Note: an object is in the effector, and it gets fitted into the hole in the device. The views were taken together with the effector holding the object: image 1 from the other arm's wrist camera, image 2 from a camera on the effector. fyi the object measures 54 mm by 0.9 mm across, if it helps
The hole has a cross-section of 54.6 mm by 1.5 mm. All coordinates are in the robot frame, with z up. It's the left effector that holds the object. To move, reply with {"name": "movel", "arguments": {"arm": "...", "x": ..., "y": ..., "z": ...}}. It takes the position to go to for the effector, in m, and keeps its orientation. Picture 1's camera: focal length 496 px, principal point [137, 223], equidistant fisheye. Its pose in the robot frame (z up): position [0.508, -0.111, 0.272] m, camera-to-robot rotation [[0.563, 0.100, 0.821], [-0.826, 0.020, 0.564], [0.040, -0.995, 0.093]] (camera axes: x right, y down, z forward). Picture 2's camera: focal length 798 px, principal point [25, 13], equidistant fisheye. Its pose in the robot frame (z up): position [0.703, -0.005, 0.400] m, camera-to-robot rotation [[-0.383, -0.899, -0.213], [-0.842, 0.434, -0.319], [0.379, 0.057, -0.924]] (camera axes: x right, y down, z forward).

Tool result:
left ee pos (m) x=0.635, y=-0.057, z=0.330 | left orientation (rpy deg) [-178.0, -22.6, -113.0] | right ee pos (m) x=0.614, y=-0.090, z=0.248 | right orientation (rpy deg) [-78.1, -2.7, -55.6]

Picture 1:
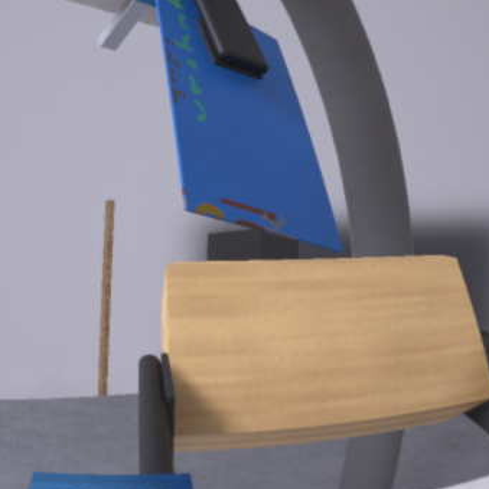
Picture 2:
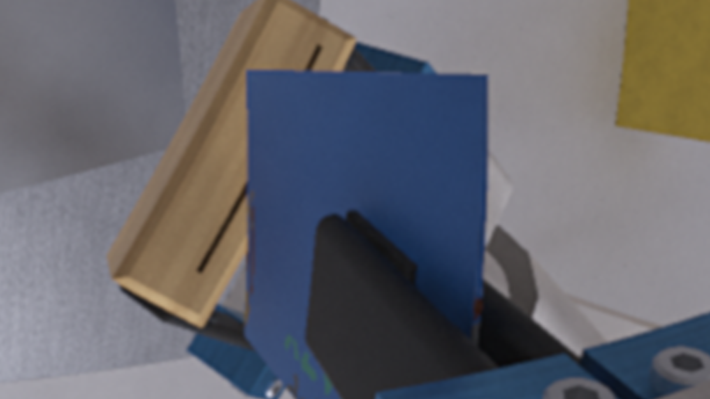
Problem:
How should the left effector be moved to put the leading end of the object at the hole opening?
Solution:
{"name": "movel", "arguments": {"arm": "left", "x": 0.637, "y": -0.068, "z": 0.322}}
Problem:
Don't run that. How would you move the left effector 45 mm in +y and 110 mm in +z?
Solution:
{"name": "movel", "arguments": {"arm": "left", "x": 0.635, "y": -0.012, "z": 0.440}}
